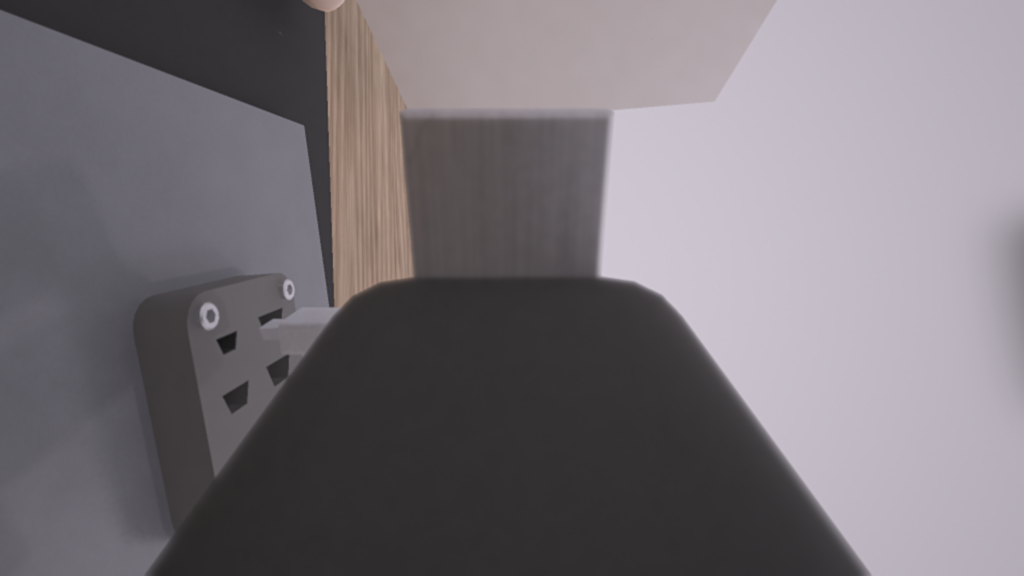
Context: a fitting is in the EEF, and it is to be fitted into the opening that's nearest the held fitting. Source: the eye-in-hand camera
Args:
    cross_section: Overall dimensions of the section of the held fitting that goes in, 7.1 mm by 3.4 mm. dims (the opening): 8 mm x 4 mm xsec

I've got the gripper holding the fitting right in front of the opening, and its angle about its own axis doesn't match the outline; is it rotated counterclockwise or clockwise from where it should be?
It's rotated 5° counterclockwise from where it should be.
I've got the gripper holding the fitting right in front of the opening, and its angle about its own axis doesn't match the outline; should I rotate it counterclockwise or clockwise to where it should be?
Rotate it 5° clockwise.
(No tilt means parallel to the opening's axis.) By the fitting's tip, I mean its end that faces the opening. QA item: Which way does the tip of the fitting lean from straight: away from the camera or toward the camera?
The tip leans 3° toward the camera.
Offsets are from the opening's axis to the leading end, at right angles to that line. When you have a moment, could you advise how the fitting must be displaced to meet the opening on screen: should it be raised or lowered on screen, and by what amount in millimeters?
Lowered, 2.6 mm
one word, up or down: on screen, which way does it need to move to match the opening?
down
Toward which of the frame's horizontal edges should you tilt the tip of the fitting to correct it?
Toward the bottom edge
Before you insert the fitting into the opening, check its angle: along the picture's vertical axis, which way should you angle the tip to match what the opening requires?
Down
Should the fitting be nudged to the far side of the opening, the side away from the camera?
Yes
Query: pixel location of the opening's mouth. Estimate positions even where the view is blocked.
(228, 343)
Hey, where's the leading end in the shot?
(266, 330)
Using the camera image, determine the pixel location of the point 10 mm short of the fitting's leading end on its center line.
(308, 330)
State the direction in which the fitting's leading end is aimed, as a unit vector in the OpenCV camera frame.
[-1.00, 0.00, -0.01]
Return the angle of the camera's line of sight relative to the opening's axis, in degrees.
57
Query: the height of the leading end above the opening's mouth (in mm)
11.6
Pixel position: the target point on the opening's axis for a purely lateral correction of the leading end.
(274, 340)
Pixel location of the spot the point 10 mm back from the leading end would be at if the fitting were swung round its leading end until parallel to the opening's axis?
(307, 327)
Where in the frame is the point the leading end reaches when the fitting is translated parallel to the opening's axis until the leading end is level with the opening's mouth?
(219, 333)
